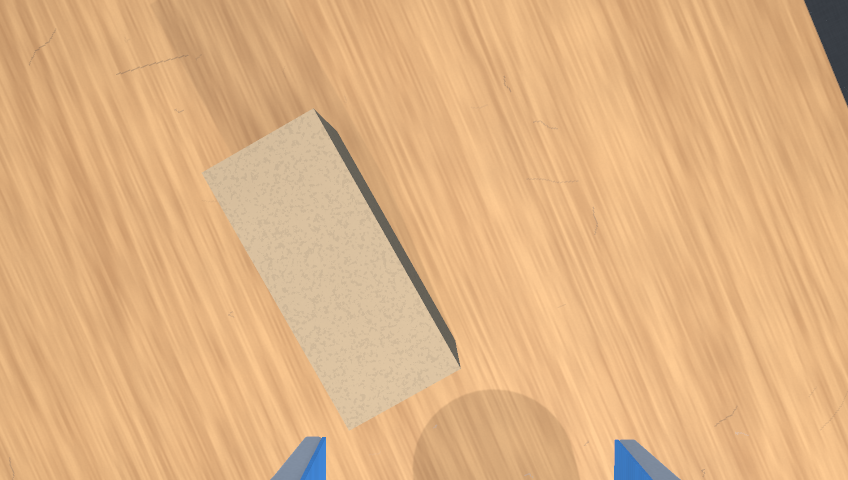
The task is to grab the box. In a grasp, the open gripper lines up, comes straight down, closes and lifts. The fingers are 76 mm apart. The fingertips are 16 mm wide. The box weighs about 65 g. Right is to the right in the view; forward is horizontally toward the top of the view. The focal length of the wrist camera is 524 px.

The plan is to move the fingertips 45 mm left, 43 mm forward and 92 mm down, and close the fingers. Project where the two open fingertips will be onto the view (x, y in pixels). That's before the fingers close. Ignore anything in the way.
(265, 272) and (438, 273)

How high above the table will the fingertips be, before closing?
14 mm

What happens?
It's held firmly, and lifts cleanly.

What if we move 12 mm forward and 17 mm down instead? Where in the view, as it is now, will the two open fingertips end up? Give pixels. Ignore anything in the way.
(337, 399) and (593, 401)

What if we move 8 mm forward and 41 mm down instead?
(350, 388) and (572, 390)

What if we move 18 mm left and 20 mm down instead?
(280, 435) and (531, 437)
